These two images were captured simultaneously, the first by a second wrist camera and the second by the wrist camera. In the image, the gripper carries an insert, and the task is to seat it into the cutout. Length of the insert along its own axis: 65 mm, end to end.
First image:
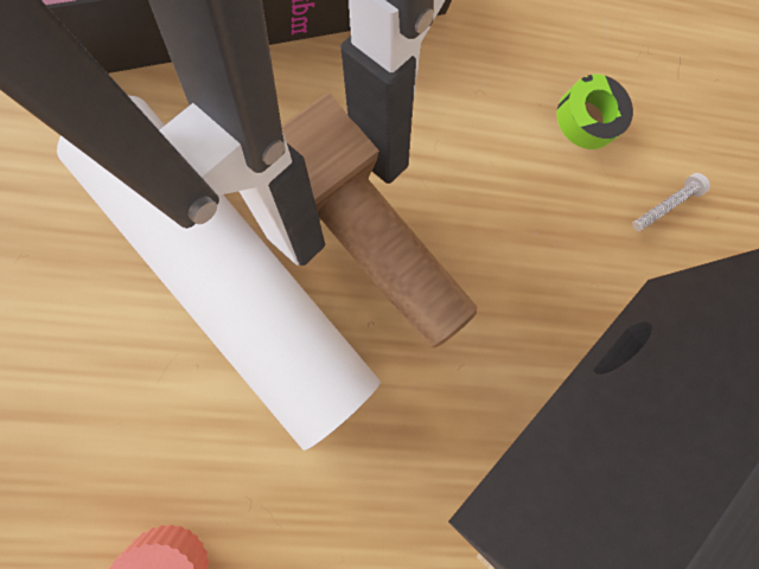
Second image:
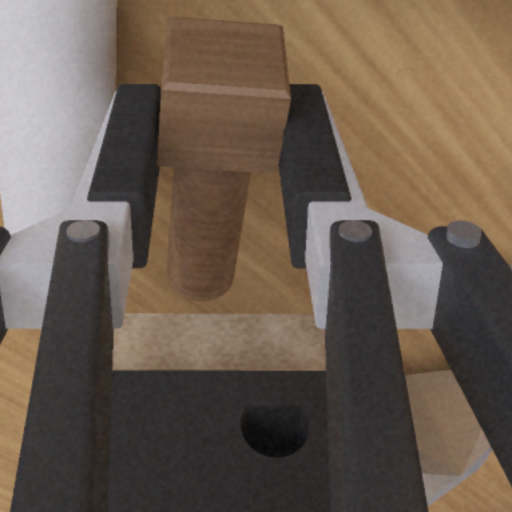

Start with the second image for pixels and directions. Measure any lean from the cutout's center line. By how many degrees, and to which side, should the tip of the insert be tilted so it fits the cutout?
5° to the right

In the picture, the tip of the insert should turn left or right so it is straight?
right

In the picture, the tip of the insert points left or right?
left

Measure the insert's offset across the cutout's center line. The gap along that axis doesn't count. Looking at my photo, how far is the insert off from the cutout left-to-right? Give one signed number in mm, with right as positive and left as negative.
-18.8 mm

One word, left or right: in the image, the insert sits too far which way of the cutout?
left

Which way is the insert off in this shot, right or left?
It's off to the left.

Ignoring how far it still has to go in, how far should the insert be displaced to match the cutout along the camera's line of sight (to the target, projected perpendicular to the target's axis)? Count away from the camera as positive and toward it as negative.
-22.1 mm

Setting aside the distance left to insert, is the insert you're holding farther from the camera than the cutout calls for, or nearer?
Farther

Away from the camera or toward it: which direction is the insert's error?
Away from the camera.
